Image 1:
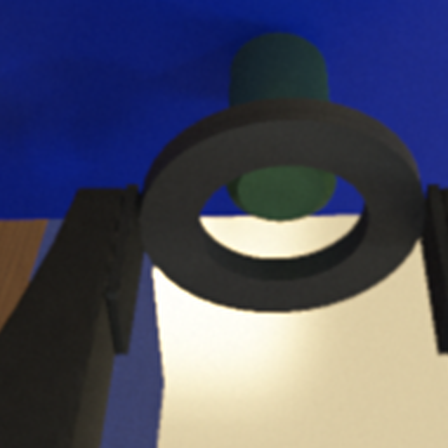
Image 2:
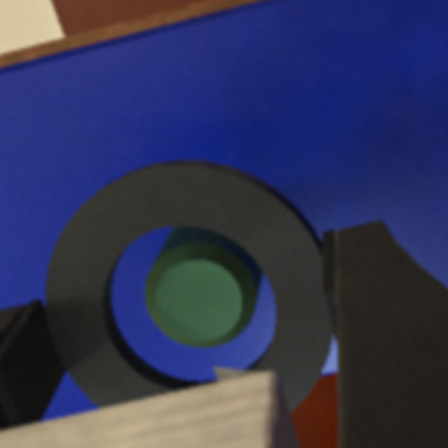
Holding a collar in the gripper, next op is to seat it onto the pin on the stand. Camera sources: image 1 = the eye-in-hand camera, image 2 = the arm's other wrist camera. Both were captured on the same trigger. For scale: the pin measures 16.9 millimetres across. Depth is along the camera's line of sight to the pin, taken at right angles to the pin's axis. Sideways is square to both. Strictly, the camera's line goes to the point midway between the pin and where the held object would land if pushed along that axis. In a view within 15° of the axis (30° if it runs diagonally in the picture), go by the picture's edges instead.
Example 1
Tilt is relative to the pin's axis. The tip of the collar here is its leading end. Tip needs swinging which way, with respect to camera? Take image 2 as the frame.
Toward the camera.
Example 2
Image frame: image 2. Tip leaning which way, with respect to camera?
Away from the camera.
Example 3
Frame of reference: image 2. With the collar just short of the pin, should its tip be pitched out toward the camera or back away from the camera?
Out toward the camera
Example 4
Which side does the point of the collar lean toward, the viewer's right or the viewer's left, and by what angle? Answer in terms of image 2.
The viewer's right, 5°
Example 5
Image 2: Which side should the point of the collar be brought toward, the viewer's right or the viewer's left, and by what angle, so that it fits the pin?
The viewer's left, 5°
